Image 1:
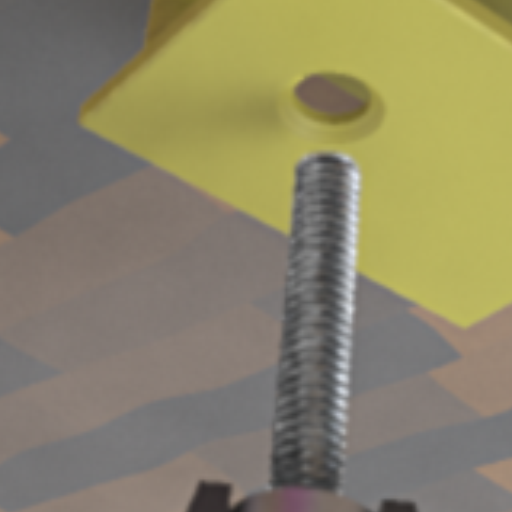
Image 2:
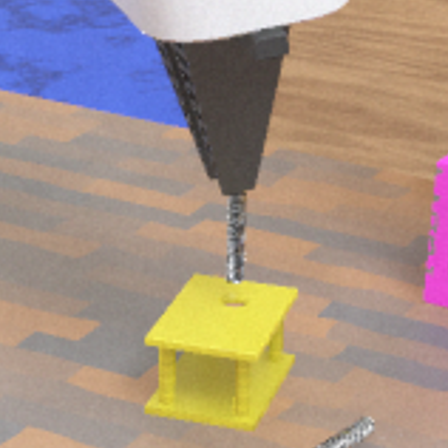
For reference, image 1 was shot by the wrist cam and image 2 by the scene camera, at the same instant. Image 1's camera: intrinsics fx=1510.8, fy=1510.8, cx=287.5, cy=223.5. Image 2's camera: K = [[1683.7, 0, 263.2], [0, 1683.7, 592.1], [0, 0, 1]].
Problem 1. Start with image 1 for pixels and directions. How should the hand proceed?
It's lined up and straight, so push it straight in.
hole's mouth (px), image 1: (330, 109)
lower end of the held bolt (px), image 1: (327, 169)
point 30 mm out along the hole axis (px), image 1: (309, 391)
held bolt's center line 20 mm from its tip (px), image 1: (314, 360)
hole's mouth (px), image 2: (234, 300)
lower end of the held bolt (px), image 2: (234, 280)
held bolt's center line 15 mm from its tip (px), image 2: (235, 236)
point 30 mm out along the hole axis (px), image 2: (237, 211)
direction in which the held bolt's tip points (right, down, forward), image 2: [-0.03, 0.82, 0.57]
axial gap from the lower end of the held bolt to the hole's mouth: 6.9 mm
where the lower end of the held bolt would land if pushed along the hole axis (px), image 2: (234, 300)
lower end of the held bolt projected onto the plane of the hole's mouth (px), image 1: (332, 110)
